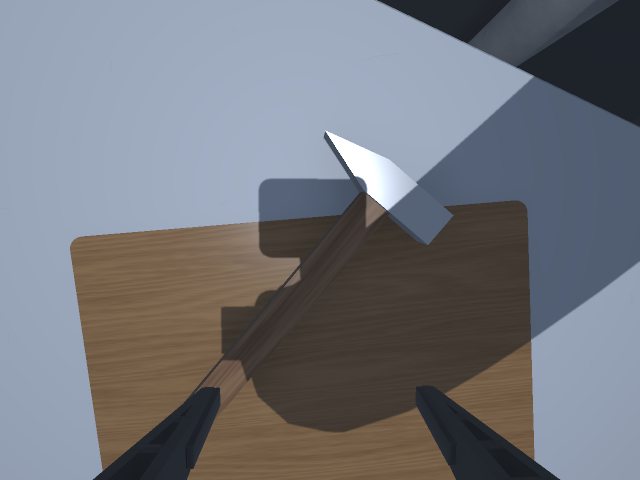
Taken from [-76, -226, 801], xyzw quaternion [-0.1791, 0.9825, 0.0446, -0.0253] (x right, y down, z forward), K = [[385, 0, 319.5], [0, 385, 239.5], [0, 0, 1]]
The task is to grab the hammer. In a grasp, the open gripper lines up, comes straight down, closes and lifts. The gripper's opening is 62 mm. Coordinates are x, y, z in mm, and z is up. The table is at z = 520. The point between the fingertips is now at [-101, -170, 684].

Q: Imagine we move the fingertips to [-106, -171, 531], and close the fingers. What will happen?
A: It swings in the fingers, since they grip too far from its center of mass.
